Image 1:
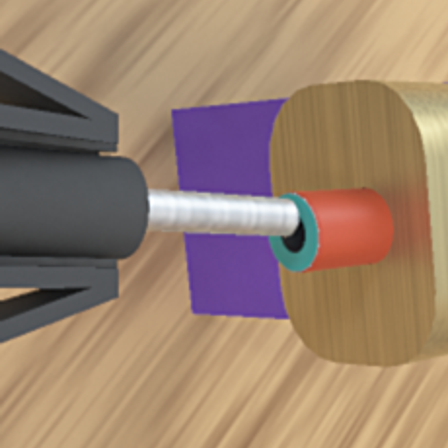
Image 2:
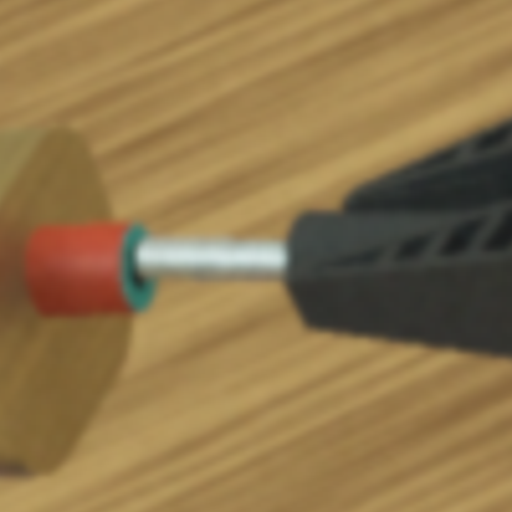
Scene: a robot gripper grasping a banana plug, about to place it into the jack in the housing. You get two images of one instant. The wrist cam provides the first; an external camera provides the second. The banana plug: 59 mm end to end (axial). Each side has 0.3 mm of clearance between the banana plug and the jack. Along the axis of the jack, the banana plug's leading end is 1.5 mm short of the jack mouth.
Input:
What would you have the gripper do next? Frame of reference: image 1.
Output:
Tilt the banana plug's tail end 6.8 deg toward the bottom of the picture, pivoting on its tip. Shift the banana plug 1.6 mm toward the bottom of the picture and 2.1 mm to the far side. Then guide it straight in.
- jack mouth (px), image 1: (293, 232)
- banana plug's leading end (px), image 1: (290, 217)
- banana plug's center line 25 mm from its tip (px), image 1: (40, 203)
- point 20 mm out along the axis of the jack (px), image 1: (107, 249)
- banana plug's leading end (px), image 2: (142, 258)
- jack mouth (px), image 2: (138, 267)
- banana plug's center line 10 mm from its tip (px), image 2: (233, 260)
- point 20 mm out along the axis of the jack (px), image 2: (331, 257)
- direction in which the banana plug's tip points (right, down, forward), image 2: [-0.94, -0.03, 0.34]
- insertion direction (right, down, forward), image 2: [-0.97, 0.04, 0.25]
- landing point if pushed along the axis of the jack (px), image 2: (127, 259)
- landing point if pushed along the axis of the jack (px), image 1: (303, 216)

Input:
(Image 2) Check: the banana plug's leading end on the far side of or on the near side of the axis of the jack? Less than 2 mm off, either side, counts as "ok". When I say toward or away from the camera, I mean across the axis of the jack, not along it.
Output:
near side

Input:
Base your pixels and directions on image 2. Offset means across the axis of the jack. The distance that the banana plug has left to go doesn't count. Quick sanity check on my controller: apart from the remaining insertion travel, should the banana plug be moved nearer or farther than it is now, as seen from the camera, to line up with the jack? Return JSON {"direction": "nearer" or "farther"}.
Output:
{"direction": "farther"}
